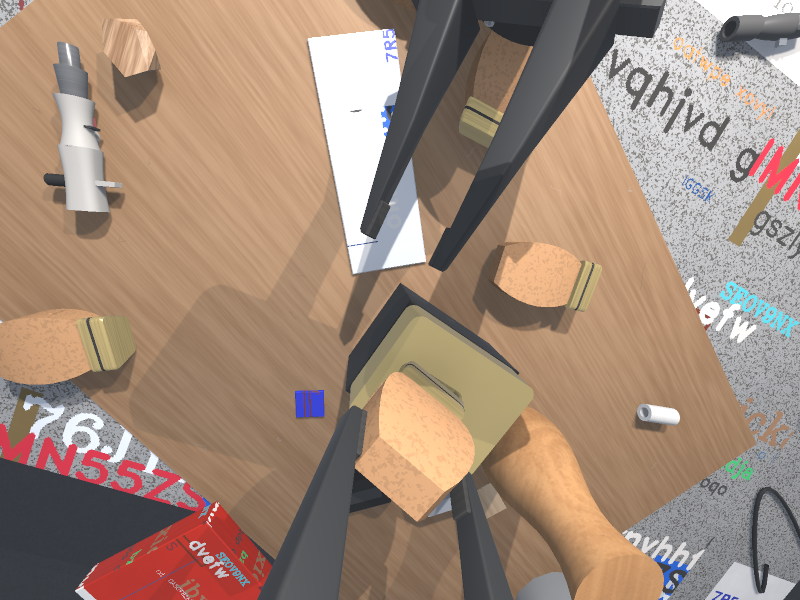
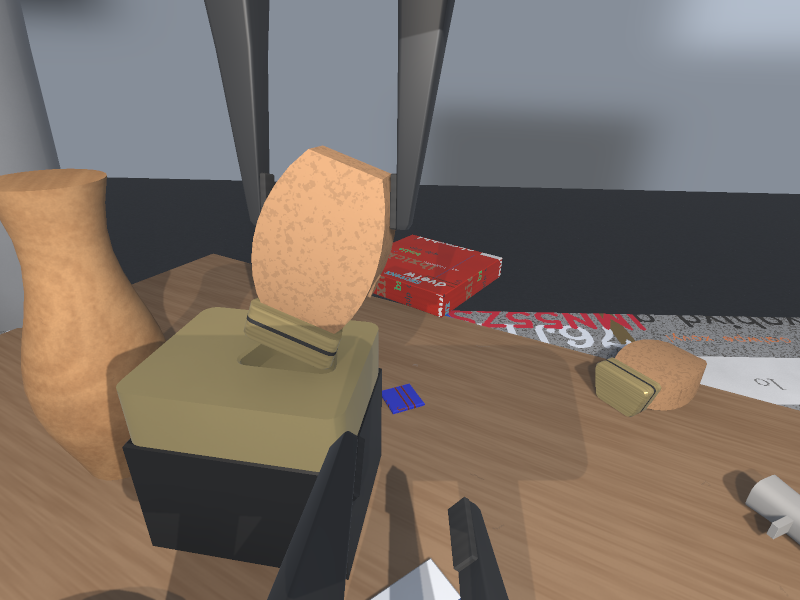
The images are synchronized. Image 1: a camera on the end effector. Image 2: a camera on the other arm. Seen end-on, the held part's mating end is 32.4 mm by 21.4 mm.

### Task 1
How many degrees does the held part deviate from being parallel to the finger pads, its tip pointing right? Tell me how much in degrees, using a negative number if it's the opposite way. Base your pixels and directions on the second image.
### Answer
-22
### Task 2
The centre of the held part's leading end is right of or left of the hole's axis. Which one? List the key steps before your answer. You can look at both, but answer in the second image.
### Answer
Tip at (296, 339), hole at (294, 349)
Gap along the axis ≈ 6.9 mm
Pushed straight in, it lands at (297, 356)
Its miss has a component of 2.2 px right
Scale that way ≈ 2.78 px/mm
Offset = 2.2 / 2.78 = 0.8 mm
So: Right
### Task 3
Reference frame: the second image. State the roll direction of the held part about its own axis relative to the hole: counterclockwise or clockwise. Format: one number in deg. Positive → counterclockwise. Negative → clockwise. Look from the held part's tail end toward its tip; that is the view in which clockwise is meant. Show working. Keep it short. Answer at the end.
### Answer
Across its tip, its midline runs from (257, 323) to (334, 356)
Matched to the hole, that would run from (257, 324) to (335, 355)
So it's rolled about 2° clockwise
So: -2
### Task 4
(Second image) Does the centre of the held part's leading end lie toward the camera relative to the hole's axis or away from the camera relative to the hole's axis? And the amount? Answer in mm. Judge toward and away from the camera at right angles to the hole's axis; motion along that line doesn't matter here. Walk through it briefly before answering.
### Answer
The second image: tip at (296, 339), hole at (294, 349)
The first image: tip at (424, 397), hole at (421, 398)
Let g be the gap along the axis, d the offset away from the second image's camera, and s the offset to the right in the second image
s ≈ 0.8 mm
In the second image it looks 3.5 mm out along the axis: 0.85 g + 0.53 d = 3.5
In the first image it looks 1.5 mm across the axis (right is positive): -0.5 d - 0.87 s = 1.5
Solving: g = 6.9 mm, d = -4.4 mm
So: Toward, 4.4 mm
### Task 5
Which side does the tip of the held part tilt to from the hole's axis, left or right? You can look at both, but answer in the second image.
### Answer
Left
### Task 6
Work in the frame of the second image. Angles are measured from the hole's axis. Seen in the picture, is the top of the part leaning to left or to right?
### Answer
right
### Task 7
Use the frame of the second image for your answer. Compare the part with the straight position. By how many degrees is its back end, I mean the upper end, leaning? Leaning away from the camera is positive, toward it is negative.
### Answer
-5°
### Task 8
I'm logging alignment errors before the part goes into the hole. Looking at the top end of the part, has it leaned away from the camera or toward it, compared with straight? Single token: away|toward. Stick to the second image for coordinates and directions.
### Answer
toward
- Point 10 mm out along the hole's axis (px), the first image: (425, 409)
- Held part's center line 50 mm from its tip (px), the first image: (407, 449)
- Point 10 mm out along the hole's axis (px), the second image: (292, 326)
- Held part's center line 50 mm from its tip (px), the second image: (335, 212)
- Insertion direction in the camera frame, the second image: [-0.02, 0.90, 0.43]
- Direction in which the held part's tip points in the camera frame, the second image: [-0.34, 0.84, 0.41]
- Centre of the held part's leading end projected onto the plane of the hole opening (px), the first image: (422, 390)
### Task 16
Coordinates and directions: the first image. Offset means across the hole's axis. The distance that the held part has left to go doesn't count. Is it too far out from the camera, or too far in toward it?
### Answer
Too far in toward the camera, 4.3 mm.
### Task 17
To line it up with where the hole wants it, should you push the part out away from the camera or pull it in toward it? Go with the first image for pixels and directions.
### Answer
Push out
